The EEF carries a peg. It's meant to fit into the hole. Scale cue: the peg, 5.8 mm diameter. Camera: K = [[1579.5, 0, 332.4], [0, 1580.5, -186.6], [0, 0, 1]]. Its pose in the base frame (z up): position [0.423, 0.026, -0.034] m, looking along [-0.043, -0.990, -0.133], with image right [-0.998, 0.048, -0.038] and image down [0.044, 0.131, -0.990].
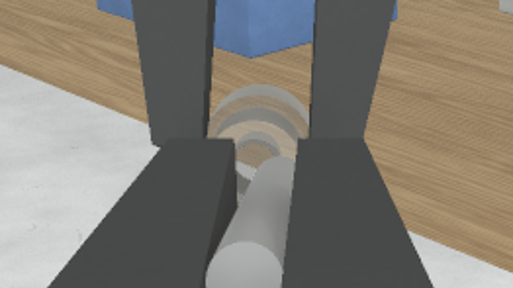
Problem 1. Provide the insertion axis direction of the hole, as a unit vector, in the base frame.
[-0.02, -0.97, -0.22]

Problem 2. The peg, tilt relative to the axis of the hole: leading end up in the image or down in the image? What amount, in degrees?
0 degrees

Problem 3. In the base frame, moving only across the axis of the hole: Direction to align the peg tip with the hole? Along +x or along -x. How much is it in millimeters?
+x, 3 mm

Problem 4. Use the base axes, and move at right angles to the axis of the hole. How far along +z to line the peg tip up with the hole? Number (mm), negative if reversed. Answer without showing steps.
-1

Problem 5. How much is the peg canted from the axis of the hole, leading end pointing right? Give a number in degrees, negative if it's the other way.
2

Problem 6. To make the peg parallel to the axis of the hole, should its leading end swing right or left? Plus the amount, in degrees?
Left, 2 degrees
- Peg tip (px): [280, 184]
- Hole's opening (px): [253, 171]
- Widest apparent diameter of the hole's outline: 53 px
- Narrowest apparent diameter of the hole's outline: 52 px
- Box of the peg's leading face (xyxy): [253, 156, 307, 212]
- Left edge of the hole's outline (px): [227, 171]
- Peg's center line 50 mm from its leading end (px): [245, 280]
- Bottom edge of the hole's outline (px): [253, 198]
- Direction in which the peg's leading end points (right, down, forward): [0.02, 0.09, 1.00]
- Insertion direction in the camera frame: [-0.02, 0.09, 1.00]
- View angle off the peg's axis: 9 degrees

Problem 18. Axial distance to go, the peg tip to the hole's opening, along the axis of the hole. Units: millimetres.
Can't tell exactly when looking along the axis: roughly 7 to 27 mm. A look from the side would help.
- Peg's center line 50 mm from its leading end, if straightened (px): [273, 279]
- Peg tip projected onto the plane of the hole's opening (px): [281, 165]
